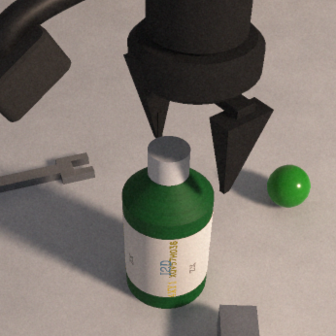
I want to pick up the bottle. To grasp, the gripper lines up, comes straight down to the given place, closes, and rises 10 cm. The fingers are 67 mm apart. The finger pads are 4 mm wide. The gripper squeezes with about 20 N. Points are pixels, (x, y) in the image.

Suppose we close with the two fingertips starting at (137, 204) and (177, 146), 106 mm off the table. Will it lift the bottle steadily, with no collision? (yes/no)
yes
